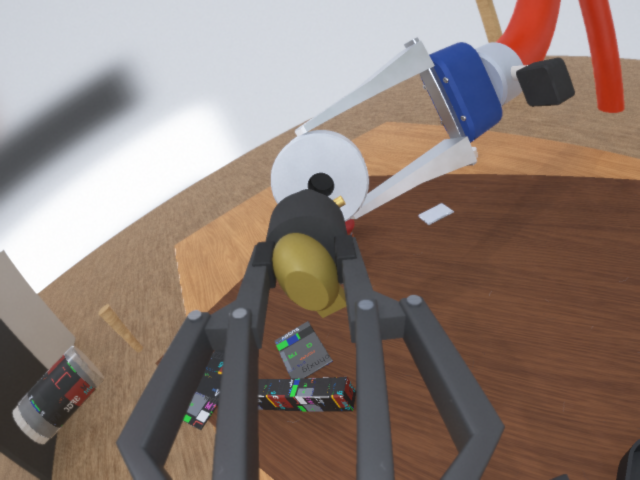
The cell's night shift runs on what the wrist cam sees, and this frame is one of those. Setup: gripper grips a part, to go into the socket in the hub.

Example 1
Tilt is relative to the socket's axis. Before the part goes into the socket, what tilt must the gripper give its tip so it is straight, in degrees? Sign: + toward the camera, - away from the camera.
-5°
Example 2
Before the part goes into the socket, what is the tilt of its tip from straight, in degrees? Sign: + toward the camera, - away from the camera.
+5°
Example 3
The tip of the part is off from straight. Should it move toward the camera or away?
away
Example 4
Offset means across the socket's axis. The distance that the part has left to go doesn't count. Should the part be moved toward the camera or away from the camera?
toward the camera
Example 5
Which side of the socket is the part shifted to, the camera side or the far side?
The far side, 5 mm.
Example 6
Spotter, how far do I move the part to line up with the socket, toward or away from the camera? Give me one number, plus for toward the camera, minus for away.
+5 mm
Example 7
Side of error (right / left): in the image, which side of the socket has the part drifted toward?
Left
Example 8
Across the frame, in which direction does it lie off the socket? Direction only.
left
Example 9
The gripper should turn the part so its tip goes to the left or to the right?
So the tip goes to the right.
